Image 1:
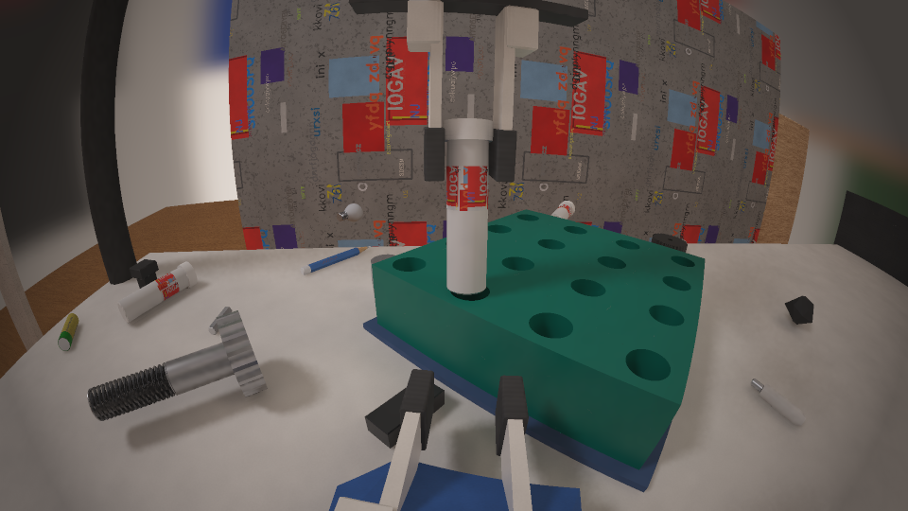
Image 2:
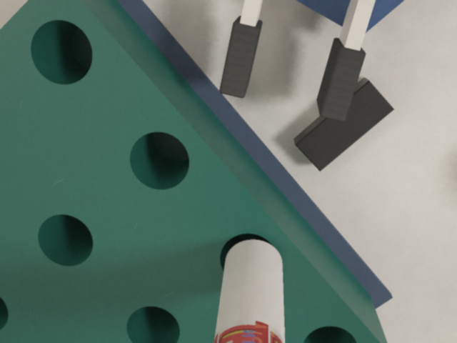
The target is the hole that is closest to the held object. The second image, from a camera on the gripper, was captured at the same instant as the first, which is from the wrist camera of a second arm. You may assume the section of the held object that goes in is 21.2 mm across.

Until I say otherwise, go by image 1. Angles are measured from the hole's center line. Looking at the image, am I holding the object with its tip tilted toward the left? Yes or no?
No
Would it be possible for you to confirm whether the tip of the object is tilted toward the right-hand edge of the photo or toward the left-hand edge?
It is tilted toward the right-hand edge.
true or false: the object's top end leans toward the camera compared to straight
false
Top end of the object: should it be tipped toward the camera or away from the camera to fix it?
toward
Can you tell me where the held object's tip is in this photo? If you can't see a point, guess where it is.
(466, 288)
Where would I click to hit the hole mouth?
(470, 290)
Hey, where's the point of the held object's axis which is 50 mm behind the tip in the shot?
(467, 195)
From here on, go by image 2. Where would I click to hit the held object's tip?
(253, 262)
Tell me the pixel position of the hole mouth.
(248, 259)
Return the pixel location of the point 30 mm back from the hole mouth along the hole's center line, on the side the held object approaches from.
(244, 302)
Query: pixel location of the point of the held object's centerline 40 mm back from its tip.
(249, 339)
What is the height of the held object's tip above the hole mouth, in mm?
2 mm
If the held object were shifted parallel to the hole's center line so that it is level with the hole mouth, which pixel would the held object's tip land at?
(253, 260)
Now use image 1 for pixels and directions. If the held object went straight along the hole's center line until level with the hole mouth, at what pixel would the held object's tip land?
(466, 290)
